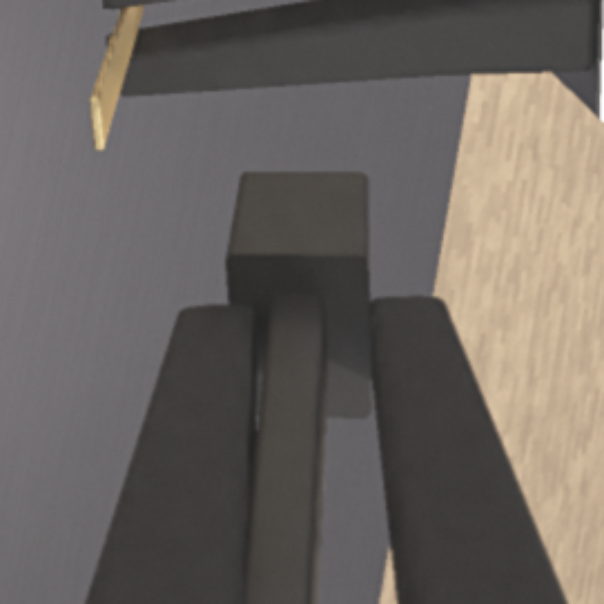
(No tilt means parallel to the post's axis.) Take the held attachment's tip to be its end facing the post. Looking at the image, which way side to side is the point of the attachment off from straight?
Right

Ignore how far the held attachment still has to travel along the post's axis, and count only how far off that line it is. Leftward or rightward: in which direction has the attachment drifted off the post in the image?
Rightward

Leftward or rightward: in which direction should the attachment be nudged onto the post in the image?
Leftward

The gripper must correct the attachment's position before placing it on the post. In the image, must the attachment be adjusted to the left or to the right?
To the left

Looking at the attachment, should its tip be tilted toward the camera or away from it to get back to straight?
away
